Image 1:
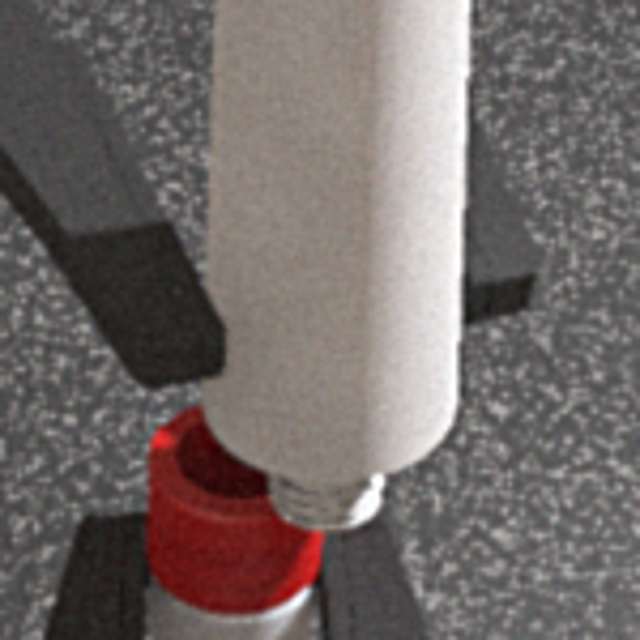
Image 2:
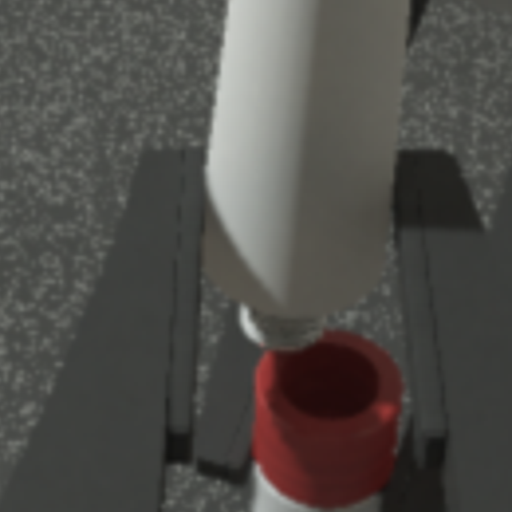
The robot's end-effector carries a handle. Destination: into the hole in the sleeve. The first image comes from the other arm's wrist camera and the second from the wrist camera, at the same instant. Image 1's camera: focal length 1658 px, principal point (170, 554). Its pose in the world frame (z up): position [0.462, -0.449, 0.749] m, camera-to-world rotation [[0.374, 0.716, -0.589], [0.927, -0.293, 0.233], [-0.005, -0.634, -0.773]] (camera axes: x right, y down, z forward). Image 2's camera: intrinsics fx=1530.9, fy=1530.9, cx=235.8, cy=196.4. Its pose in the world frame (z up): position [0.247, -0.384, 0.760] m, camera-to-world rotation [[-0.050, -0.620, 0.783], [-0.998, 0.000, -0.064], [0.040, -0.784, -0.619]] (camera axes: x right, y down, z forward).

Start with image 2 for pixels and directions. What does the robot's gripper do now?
Tilt the handle's rear end 3 degrees left, pivoting on its leading end. Move the handle 5.6 mm right and 7.8 mm toward the camera. Then guide it straight in.

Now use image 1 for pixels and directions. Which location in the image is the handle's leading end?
(325, 494)

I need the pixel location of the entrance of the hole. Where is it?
(238, 455)

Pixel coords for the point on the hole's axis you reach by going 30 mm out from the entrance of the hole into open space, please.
(250, 172)

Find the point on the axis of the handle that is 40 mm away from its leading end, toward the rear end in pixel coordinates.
(337, 93)

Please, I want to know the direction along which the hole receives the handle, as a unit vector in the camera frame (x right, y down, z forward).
[0.00, 0.69, 0.72]

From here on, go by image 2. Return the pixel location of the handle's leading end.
(283, 320)

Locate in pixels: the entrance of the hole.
(329, 380)

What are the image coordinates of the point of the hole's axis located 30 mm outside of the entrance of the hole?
(343, 182)

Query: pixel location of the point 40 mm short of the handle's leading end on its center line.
(314, 43)

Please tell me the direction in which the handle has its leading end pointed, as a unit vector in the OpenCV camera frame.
[-0.06, 0.74, 0.67]

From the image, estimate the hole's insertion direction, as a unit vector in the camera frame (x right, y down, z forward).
[0.00, 0.74, 0.67]

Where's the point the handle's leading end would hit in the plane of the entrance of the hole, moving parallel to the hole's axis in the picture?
(283, 326)

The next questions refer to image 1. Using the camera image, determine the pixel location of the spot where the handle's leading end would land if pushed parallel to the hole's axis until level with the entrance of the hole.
(324, 502)

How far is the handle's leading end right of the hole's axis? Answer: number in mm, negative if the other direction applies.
8.0

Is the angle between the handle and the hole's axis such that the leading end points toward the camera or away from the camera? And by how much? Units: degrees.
away, 1 degree
